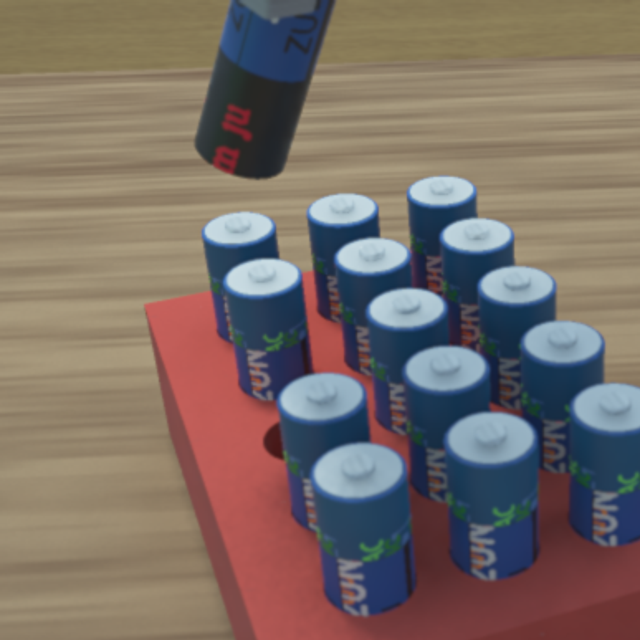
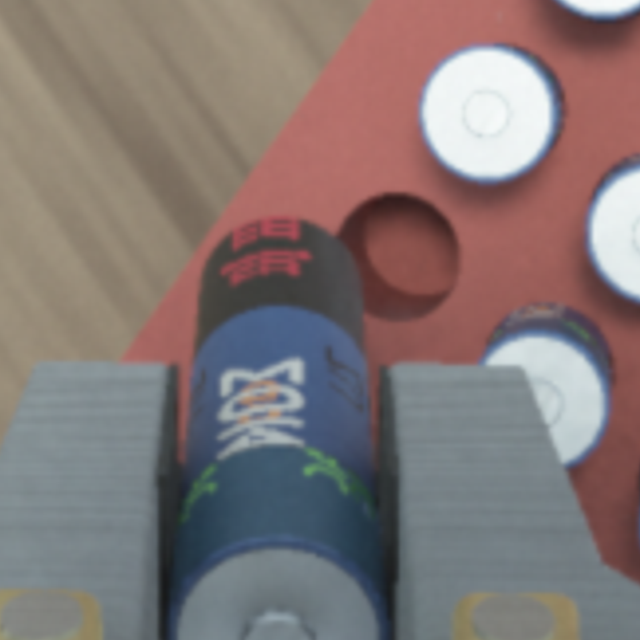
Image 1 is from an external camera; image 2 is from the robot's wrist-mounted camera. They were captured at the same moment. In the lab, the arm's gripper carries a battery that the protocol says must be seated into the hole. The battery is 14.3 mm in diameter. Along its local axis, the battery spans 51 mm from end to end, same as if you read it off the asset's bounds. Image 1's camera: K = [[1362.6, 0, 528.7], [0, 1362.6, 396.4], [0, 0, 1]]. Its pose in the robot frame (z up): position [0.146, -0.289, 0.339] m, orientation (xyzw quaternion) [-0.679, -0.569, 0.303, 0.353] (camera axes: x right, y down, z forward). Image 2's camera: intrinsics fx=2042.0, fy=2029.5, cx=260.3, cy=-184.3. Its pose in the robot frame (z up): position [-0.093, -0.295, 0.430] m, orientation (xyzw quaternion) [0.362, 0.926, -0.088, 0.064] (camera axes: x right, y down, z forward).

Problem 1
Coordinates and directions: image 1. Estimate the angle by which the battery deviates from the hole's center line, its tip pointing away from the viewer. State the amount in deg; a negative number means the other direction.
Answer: 8
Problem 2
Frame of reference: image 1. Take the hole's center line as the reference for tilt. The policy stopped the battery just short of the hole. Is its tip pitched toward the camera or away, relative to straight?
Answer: Its tip is pitched away from the camera.
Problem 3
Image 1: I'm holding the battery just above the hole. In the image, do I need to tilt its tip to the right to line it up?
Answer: Yes
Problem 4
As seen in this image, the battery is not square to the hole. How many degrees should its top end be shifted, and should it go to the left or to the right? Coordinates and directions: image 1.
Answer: 21 degrees, to the left
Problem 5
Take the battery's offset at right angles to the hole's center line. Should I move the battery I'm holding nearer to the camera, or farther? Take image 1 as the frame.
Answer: I should move it farther.
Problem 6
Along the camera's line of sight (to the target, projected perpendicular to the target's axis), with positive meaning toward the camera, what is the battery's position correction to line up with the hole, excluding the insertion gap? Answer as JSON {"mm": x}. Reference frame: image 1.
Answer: {"mm": -1}
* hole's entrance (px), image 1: (303, 437)
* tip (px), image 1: (239, 155)
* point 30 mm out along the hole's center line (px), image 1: (285, 293)
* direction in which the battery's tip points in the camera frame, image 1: [-0.36, 0.74, 0.57]
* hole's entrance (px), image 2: (396, 256)
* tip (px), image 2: (280, 289)
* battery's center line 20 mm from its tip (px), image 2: (279, 403)
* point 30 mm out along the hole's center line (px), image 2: (361, 285)
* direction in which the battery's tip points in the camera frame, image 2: [0.01, -0.22, 0.97]
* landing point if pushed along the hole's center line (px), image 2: (364, 235)
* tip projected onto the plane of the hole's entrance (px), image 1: (280, 443)
